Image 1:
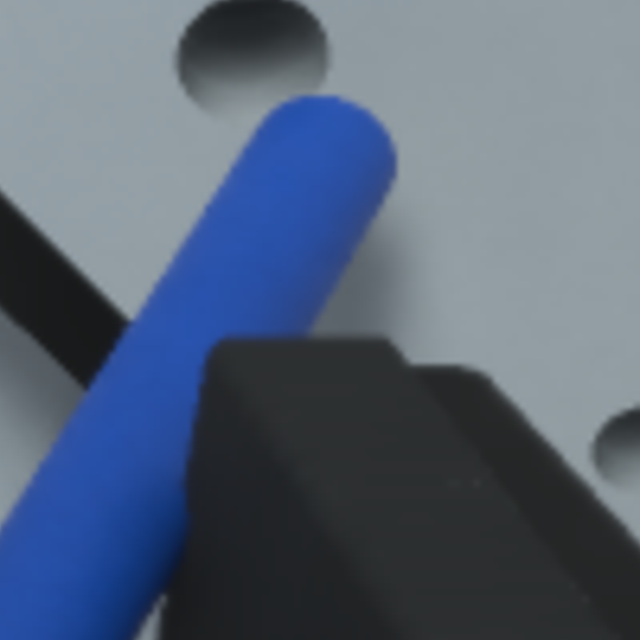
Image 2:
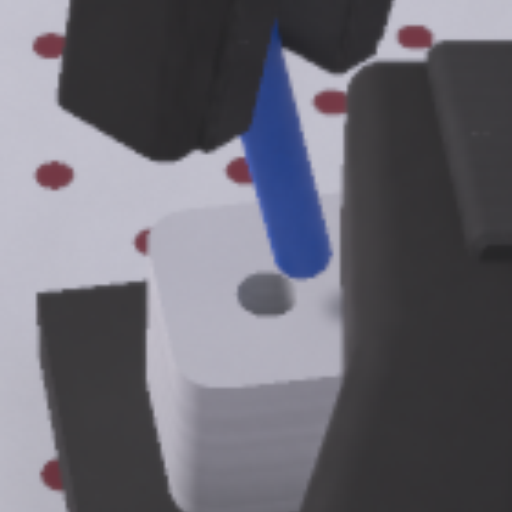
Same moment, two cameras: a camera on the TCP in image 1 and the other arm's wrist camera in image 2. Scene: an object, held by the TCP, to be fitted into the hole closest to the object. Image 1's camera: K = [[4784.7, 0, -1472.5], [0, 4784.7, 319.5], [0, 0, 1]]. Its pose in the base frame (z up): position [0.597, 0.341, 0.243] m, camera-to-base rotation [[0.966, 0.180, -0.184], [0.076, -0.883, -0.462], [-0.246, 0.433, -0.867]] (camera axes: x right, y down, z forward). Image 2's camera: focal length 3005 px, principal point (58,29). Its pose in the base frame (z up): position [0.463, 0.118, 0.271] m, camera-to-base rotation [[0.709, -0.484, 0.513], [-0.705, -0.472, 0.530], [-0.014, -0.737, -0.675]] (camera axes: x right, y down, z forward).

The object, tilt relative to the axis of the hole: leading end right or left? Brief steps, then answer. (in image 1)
Leading end at (324,158)
30 mm back along its center line: (161,428)
If it were straight, that would be at (386,472)
The difference has a component of 213.3 px left
At about 27.36 px/mm, that's 213.3 / 27.36 = 7.8 mm
Its tail end leans asin(7.8 / 30) = 15° that way, so its leading end points right
Final answer: right

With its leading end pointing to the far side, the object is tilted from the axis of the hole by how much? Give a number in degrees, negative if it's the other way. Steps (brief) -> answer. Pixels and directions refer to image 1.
Leading end at (324,158)
30 mm back along its center line: (161,428)
If it were straight, that would be at (386,472)
The difference has a component of 63.7 px to the near side
At about 22.99 px/mm, that's 63.7 / 22.99 = 2.8 mm
Its tail end leans asin(2.8 / 30) = 5° that way, so its leading end points to the far side
Final answer: 5

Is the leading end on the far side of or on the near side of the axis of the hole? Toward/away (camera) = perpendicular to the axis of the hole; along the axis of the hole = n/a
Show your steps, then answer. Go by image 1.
Image 1: leading end at (324,158), hole at (252,58)
Image 2: leading end at (303,255), hole at (267,294)
Let g be the gap along the axis, d the offset away from image 1's camera, and s the offset to the right in image 1
s ≈ 2.2 mm
In image 1 it looks 4.8 mm out along the axis: 0.39 g + 0.92 d - 0.01 s = 4.8
In image 2 it looks 4.3 mm out along the axis: 0.68 g - 0.22 d + 0.7 s = 4.3
Solving: g = 5.1 mm, d = 3.1 mm
Final answer: far side
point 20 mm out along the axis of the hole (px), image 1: (284,245)
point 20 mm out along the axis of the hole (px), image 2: (273,162)
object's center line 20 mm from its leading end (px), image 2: (276,154)
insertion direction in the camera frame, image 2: [0.01, 0.74, 0.68]
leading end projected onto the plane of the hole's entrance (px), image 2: (301,288)
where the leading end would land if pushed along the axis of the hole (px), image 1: (314,112)

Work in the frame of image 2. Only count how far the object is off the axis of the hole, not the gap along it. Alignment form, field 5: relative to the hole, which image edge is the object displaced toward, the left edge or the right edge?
Right edge

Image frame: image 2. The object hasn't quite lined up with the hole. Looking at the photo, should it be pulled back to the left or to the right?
It should be pulled back to the left.
